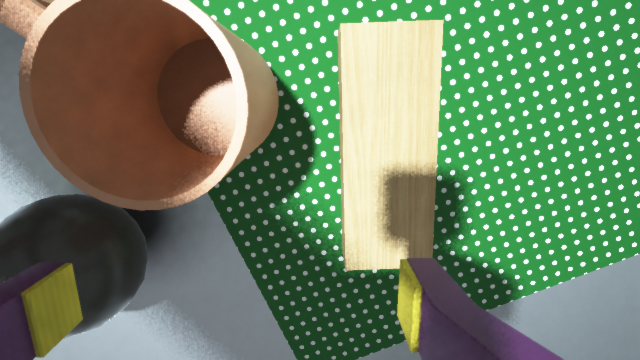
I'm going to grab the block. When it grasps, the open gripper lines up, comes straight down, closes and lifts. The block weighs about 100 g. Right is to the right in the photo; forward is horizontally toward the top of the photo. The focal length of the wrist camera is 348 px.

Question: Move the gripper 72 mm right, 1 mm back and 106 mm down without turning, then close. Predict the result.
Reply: It's held firmly, and lifts cleanly.

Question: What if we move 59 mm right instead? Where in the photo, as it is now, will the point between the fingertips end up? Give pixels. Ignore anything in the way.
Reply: [442, 288]

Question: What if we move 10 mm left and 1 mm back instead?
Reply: [205, 292]
